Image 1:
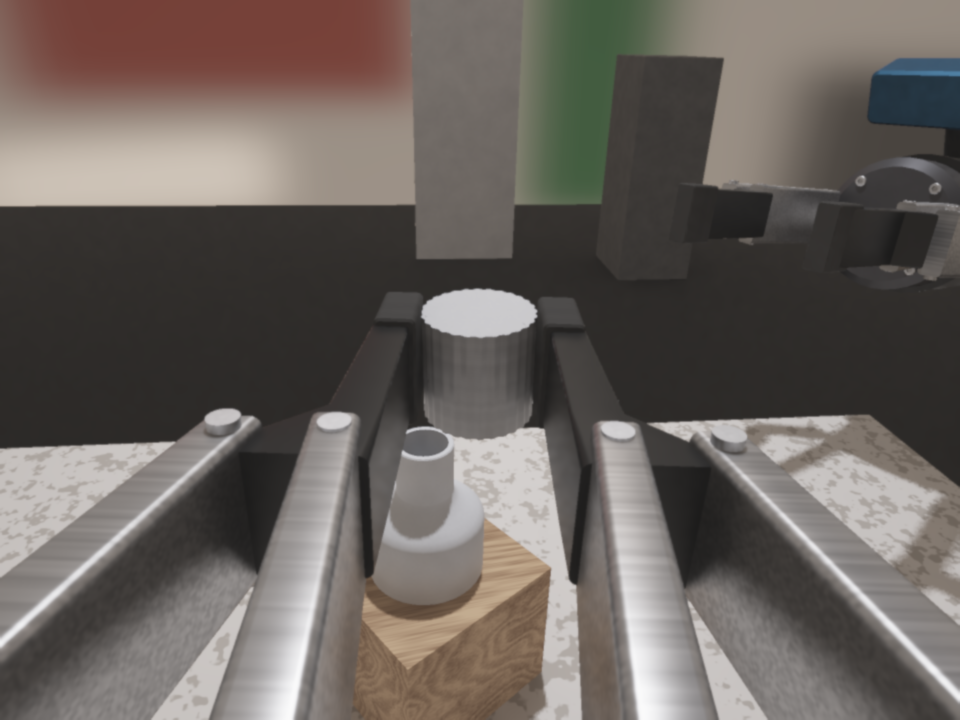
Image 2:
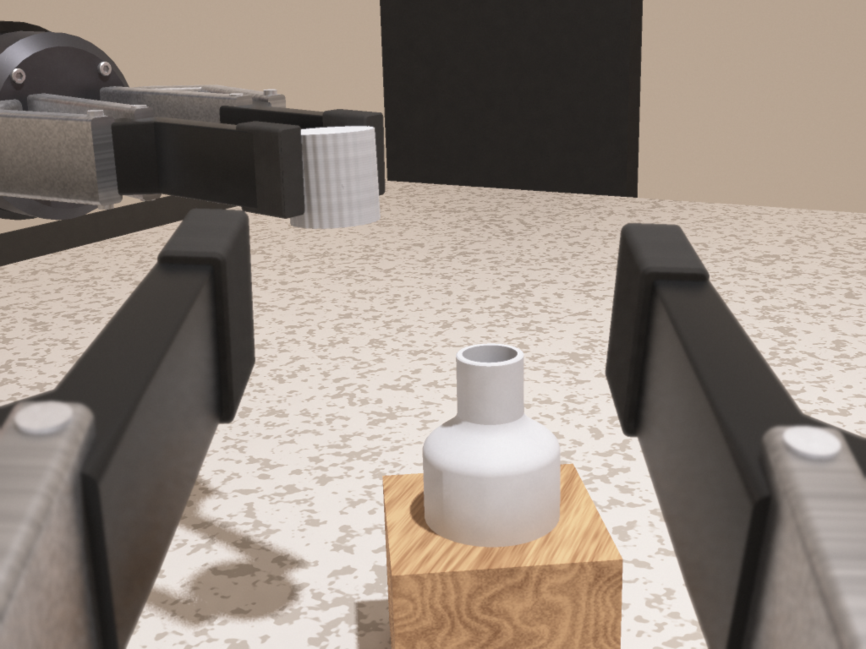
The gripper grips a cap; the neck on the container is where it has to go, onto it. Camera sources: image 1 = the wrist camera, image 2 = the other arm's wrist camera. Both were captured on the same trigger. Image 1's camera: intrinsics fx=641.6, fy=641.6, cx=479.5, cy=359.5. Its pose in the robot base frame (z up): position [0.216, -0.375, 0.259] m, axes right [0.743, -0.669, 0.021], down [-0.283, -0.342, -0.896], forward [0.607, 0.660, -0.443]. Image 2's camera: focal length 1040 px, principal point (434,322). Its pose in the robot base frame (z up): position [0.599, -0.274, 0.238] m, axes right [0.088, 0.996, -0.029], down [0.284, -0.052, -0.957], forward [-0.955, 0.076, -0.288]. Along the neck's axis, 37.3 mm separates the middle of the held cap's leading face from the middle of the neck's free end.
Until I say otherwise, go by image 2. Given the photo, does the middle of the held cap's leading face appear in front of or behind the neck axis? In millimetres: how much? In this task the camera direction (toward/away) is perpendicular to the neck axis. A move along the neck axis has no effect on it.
Behind, 12.5 mm

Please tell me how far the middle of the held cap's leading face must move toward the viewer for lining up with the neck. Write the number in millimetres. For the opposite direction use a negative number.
12.5

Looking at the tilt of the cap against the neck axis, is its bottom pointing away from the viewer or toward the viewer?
Toward

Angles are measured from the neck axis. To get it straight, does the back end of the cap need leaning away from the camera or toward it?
Toward the camera

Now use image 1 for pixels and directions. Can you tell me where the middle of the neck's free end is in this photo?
(424,442)

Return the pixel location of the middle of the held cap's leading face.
(478,408)

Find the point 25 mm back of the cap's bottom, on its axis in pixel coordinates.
(479,313)

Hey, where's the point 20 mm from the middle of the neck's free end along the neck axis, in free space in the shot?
(423,388)

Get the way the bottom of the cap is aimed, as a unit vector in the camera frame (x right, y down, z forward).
[-0.01, 0.88, 0.48]

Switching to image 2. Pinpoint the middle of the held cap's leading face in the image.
(335,221)

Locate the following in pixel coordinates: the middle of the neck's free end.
(489,353)

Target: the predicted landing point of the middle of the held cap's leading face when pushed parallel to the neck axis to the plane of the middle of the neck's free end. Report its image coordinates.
(342,345)

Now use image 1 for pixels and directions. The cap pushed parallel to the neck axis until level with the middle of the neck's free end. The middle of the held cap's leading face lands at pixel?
(475,530)

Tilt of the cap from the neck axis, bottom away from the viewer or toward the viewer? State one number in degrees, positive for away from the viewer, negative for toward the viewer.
2
